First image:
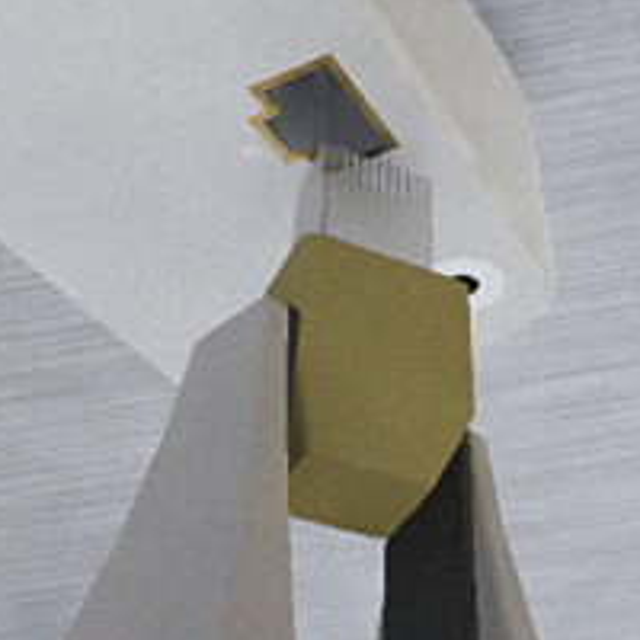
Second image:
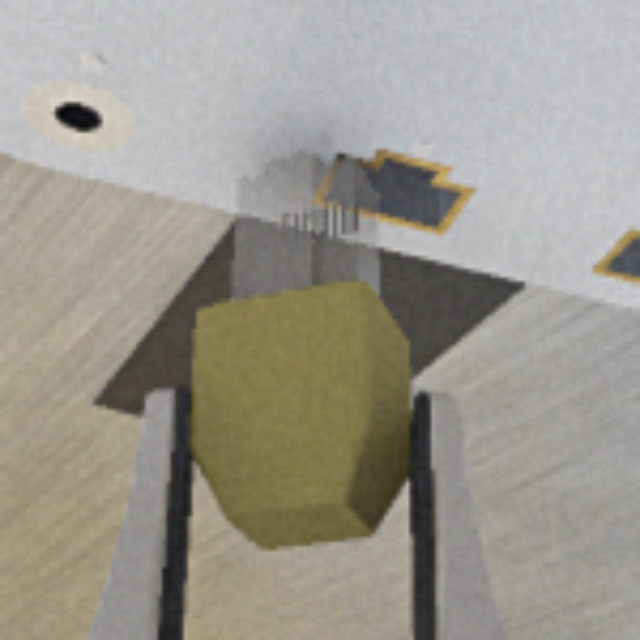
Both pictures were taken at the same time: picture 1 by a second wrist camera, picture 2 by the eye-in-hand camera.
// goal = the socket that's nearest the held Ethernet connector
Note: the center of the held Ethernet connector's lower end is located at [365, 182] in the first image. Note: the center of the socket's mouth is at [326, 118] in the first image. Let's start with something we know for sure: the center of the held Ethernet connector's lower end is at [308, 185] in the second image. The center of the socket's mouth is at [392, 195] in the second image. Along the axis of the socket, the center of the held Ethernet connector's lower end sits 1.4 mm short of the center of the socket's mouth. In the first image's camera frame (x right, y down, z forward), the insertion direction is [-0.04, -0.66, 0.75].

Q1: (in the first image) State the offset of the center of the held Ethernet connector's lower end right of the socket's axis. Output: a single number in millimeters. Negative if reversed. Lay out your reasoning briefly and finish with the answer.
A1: Tip at [365, 182], socket at [326, 118]
Gap along the axis ≈ 1.4 mm
Pushed straight in, it lands at [365, 171]
Its miss has a component of 40.1 px right
Scale that way ≈ 10.15 px/mm
Offset = 40.1 / 10.15 = 4.0 mm
Answer: 4.0
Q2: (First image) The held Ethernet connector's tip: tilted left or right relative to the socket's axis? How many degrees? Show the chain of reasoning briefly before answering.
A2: Tip at [365, 182]
30 mm back along its center line: [350, 452]
If it were straight, that would be at [365, 466]
The difference has a component of 15.6 px left
At about 12.89 px/mm, that's 15.6 / 12.89 = 1.2 mm
Its tail end leans asin(1.2 / 30) = 2° that way, so its tip points right
Answer: Right, 2°
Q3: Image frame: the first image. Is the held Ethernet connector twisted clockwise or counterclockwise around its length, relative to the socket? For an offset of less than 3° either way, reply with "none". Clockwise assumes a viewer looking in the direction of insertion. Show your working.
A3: Across its tip, its midline runs from [312, 163] to [417, 200]
Matched to the socket, that would run from [336, 143] to [392, 218]
So it's rolled about 36° counterclockwise
Answer: Counterclockwise
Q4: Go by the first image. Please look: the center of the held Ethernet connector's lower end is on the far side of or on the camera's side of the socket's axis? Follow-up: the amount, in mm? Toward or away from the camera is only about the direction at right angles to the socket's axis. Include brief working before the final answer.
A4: The first image: tip at [365, 182], socket at [326, 118]
The second image: tip at [308, 185], socket at [392, 195]
Let g be the gap along the axis, d the offset away from the first image's camera, and s the offset to the right in the first image
s ≈ 4.0 mm
In the first image it looks 6.3 mm out along the axis: 0.7 g + 0.72 d - 0.02 s = 6.3
In the second image it looks -0.4 mm out along the axis: 0.82 g - 0.42 d + 0.39 s = -0.4
Solving: g = 1.4 mm, d = 7.5 mm
Answer: Far side, 7.5 mm
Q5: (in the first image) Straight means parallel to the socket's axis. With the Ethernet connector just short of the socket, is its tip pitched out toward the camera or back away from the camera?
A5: Back away from the camera
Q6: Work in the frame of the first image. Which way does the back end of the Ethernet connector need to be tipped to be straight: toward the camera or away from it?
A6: The back end needs to be tipped away from the camera.
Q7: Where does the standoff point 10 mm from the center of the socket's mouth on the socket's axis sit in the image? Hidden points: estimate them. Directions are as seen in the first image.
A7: [323, 196]
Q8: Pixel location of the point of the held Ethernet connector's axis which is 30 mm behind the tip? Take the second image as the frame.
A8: [302, 484]
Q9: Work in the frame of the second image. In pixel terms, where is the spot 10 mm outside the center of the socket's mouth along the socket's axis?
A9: [386, 283]
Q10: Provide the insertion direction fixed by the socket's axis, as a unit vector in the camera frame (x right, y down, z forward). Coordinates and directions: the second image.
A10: [0.05, -0.84, 0.54]
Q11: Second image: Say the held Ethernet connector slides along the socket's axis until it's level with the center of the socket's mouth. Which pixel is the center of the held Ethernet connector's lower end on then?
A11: [310, 172]
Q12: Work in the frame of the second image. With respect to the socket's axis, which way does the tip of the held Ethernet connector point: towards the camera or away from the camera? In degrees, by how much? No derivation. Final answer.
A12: Towards, 1°
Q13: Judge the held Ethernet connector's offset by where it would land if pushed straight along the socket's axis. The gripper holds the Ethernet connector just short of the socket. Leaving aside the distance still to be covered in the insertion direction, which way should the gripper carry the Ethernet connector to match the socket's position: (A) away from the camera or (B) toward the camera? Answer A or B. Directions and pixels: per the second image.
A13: A
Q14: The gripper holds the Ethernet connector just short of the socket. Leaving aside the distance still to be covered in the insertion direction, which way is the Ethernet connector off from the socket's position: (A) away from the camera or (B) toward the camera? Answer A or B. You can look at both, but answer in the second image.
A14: B
